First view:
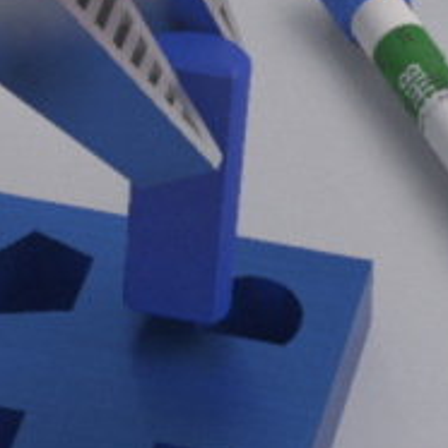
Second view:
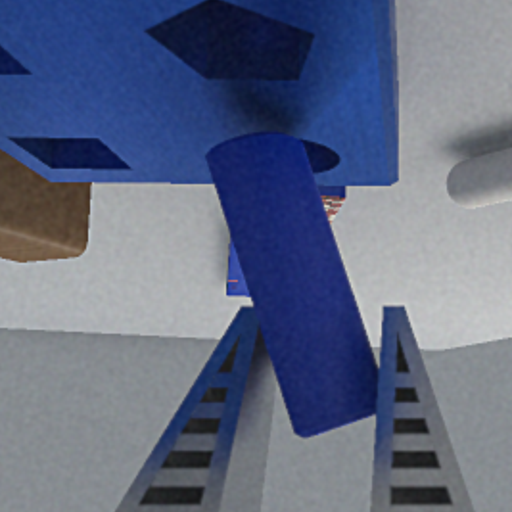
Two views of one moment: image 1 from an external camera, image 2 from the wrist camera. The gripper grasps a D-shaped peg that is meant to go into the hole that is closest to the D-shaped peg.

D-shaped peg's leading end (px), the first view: (175,306)
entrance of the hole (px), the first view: (248,315)
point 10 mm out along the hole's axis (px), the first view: (247,278)
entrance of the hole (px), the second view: (288,157)
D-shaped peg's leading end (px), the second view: (247,155)
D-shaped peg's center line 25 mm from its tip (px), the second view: (291,287)
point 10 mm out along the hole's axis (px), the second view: (287,207)
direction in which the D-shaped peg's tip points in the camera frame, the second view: [-0.33, -0.94, 0.10]
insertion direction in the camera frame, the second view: [0.00, -0.99, 0.13]
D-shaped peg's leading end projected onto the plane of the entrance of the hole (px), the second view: (248,131)
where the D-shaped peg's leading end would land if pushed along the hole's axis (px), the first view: (176,322)
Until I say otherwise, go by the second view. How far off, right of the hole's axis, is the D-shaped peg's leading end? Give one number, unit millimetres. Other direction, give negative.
-7
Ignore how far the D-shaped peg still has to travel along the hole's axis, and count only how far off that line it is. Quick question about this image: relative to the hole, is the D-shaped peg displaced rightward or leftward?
It's displaced leftward.
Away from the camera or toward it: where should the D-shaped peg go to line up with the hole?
Away from it
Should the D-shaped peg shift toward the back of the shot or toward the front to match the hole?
Toward the back
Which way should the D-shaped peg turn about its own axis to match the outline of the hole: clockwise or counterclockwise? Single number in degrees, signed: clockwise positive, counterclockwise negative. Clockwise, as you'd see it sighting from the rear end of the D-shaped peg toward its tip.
1.7
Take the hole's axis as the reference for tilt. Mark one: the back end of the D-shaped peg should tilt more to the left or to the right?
left
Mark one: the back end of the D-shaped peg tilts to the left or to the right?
right
